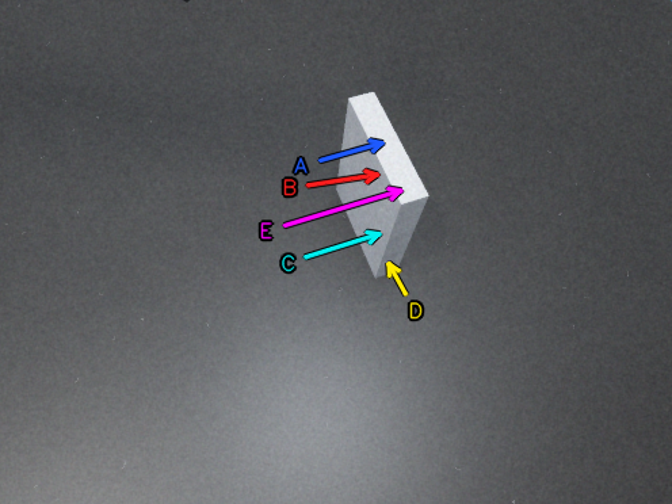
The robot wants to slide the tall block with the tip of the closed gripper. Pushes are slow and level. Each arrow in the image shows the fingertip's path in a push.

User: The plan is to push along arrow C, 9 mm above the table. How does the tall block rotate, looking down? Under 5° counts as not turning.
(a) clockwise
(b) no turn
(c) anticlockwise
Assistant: c
